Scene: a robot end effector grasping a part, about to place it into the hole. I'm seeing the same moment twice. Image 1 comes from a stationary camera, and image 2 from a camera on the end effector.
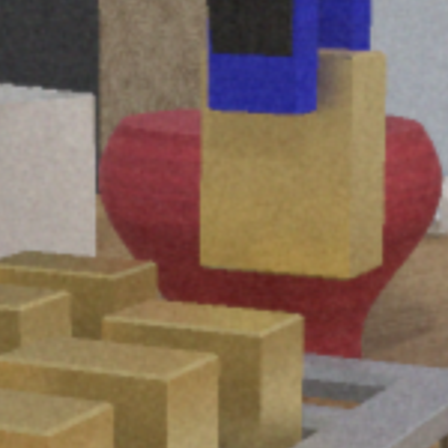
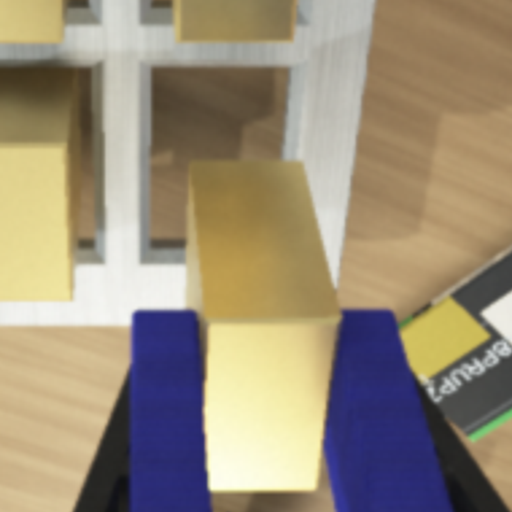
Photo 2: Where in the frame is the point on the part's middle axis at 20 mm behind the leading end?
(251, 318)

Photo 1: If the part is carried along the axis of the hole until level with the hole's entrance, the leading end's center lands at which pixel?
(290, 378)

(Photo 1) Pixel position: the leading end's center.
(291, 267)

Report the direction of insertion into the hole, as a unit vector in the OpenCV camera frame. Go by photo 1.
[-0.02, 0.98, 0.17]

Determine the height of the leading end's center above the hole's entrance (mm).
21.1

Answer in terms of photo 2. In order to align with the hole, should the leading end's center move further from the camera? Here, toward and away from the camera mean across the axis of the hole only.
no

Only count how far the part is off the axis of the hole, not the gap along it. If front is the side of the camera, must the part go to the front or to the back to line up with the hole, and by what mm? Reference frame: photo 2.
To the front, 1.3 mm.

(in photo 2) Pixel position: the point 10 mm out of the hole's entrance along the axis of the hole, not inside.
(220, 199)

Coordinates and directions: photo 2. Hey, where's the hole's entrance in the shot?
(217, 168)

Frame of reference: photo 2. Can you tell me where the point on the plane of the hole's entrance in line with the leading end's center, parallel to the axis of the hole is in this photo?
(231, 173)

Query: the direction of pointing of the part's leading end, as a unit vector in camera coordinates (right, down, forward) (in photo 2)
[-0.01, -0.62, 0.78]

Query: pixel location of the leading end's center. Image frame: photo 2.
(240, 241)

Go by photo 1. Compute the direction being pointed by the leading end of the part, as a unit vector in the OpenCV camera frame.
[-0.02, 0.99, 0.17]

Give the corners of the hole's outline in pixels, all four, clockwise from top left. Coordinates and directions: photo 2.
(151, 71), (293, 71), (276, 255), (149, 255)

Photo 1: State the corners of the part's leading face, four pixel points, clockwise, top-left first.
(205, 267), (240, 255), (377, 267), (346, 280)

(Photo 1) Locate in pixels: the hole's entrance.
(280, 381)

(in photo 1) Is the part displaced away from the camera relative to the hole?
Yes

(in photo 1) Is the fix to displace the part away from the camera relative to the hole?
No
